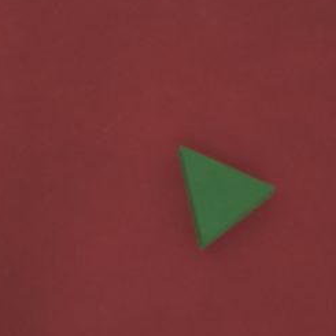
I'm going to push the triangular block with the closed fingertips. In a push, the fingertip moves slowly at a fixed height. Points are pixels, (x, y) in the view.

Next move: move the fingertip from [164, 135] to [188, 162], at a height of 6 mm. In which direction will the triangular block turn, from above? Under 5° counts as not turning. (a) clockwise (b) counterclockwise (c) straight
c
